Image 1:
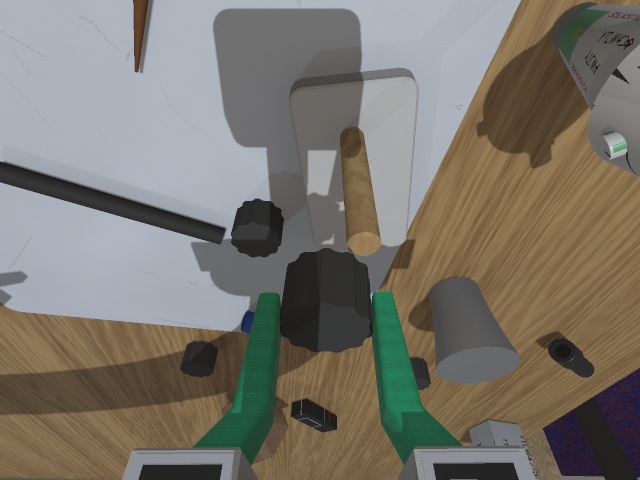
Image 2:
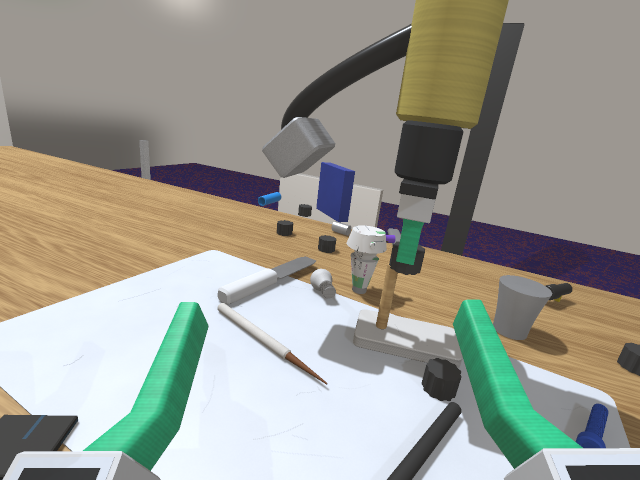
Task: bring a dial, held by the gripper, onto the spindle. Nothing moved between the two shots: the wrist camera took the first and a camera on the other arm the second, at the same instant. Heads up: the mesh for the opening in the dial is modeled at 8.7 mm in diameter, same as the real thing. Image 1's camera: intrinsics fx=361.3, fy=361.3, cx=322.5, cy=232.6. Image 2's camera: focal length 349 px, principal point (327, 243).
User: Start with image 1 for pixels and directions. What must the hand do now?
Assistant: Tilt the dial's tail end 2 degrees right, pivoting on its leading end. Shift the dial 10 mm right and 8 mm toward the camera. Then push it straight on.
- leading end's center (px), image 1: (327, 276)
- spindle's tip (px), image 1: (364, 246)
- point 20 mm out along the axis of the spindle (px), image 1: (372, 318)
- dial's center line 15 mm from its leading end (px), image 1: (325, 329)
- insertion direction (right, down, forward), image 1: [0.00, -0.70, 0.71]
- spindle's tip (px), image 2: (393, 264)
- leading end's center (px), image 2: (404, 267)
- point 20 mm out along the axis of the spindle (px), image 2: (398, 237)
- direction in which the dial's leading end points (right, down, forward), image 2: [-0.11, 0.92, 0.38]
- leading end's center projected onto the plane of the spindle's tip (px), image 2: (404, 271)
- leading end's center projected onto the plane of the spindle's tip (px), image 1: (327, 268)
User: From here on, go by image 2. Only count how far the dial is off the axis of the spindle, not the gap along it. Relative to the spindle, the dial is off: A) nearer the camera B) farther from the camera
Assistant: A
